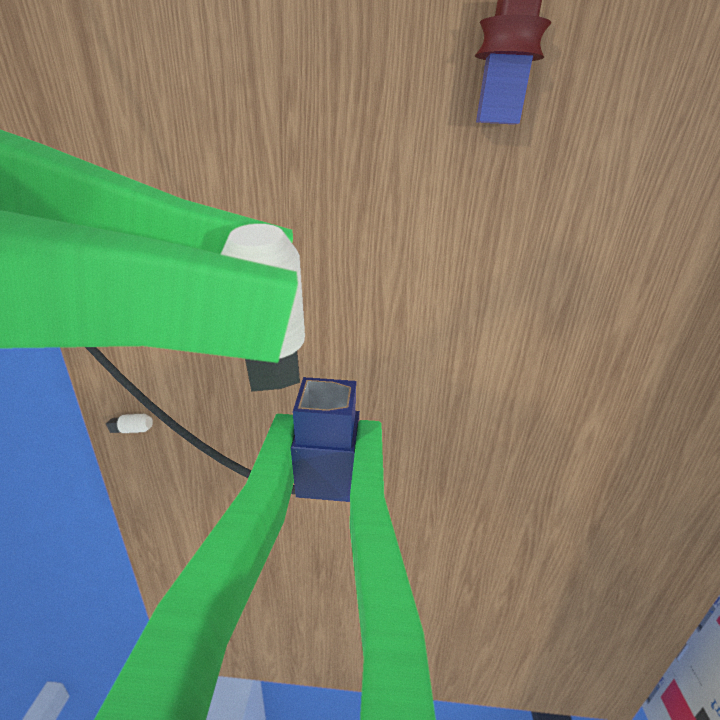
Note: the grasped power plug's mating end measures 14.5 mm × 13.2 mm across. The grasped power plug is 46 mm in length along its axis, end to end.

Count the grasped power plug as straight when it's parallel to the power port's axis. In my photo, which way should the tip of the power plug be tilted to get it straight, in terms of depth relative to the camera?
Toward the camera

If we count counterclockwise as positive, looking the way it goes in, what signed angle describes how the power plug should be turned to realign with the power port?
-14°

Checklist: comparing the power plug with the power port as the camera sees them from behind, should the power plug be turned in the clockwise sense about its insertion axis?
Yes

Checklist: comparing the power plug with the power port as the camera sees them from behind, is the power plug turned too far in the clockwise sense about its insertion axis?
No

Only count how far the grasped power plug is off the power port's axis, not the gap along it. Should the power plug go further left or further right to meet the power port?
right
